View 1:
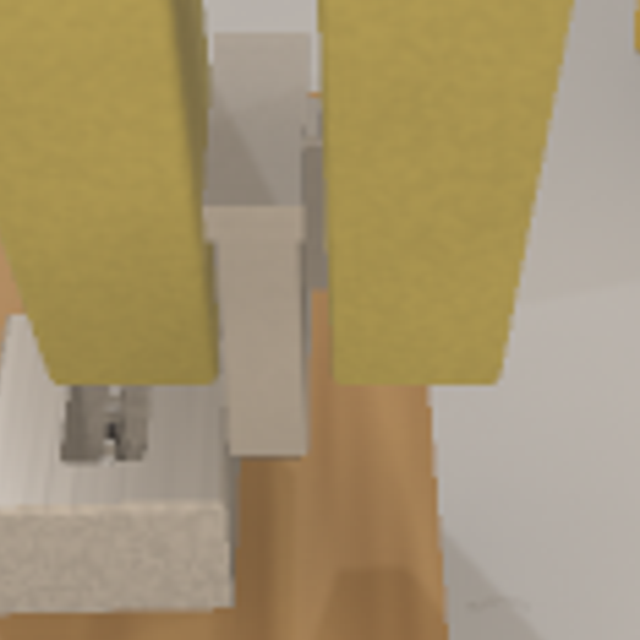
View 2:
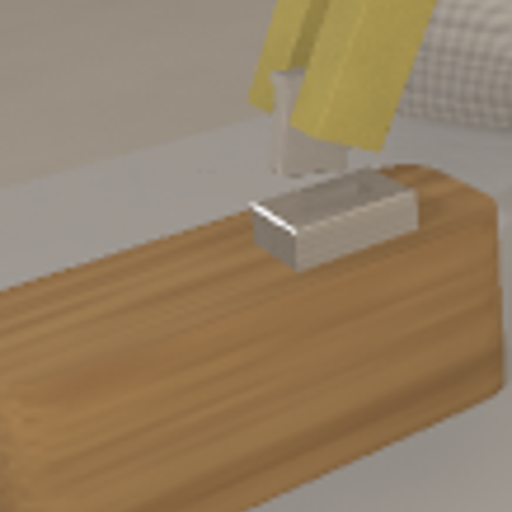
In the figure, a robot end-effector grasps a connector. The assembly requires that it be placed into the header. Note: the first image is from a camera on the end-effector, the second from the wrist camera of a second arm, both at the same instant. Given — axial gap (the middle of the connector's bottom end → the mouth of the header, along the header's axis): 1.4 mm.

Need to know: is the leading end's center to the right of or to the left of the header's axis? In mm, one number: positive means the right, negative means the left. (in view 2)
-4.0
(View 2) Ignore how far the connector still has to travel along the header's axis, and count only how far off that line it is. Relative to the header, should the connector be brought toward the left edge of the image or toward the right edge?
It should be brought toward the right edge.
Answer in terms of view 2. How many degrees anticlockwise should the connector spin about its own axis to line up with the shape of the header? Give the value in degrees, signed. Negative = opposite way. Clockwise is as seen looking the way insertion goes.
1
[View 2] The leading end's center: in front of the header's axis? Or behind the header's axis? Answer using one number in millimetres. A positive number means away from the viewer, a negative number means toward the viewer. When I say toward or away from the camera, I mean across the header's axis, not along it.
8.9
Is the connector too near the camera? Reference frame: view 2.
No
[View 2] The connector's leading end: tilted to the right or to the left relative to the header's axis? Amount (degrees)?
10° left
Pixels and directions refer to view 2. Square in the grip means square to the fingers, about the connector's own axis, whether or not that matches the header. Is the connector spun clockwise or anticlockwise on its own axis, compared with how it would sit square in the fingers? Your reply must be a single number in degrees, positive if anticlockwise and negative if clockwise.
0
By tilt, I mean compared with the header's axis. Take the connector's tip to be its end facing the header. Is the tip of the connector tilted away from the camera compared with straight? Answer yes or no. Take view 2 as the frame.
no
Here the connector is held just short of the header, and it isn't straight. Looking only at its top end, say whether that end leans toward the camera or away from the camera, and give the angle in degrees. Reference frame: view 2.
Away from the camera, 6°
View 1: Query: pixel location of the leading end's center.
(271, 383)
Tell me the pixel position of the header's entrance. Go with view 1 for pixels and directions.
(108, 402)
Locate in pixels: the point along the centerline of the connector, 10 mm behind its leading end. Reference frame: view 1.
(263, 235)
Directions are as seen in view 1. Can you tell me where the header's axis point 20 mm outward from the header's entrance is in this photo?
(67, 52)
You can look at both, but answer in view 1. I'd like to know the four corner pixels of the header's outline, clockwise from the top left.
(74, 346), (155, 344), (145, 461), (58, 463)
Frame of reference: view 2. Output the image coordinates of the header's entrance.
(333, 196)
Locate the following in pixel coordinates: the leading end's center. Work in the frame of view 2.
(307, 170)
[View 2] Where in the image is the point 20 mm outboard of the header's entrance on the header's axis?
(324, 81)
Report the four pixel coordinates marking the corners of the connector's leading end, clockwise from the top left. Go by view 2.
(267, 170), (334, 164), (347, 171), (279, 177)
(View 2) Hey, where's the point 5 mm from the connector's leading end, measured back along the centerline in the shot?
(310, 141)
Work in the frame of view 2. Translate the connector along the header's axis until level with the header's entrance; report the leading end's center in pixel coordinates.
(308, 178)
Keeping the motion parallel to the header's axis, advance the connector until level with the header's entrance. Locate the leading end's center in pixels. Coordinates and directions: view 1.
(272, 404)
